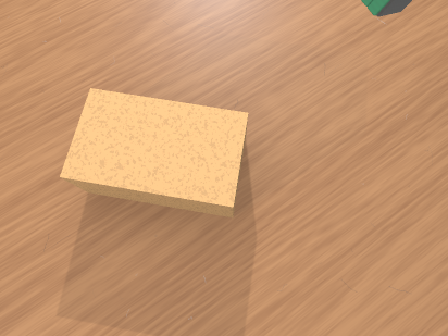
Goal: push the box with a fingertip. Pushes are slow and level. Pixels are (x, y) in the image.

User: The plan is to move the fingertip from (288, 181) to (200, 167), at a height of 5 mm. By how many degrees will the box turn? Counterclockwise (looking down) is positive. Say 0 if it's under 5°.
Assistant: 0
